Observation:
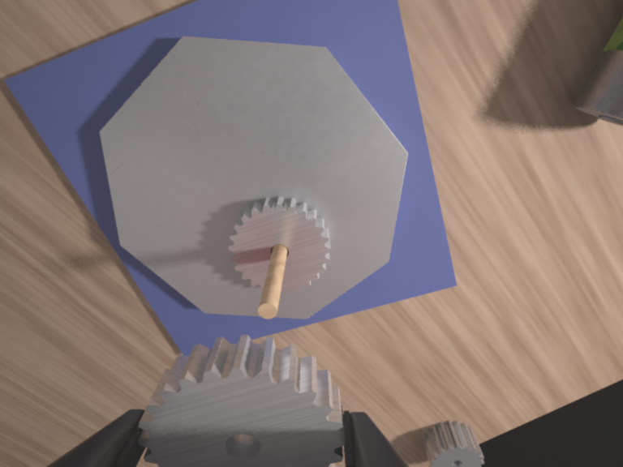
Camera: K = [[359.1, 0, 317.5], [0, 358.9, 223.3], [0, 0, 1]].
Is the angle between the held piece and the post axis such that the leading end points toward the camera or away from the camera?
away
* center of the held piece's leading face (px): x=249, y=408
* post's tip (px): x=267, y=311
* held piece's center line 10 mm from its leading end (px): x=243, y=446
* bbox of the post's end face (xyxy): [257, 303, 277, 318]
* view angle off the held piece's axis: 50°
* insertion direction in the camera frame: [0.00, -0.42, 0.91]
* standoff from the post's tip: 39.0 mm
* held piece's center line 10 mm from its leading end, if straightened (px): x=242, y=447
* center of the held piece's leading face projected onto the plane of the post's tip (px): x=269, y=311
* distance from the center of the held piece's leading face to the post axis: 0.6 mm
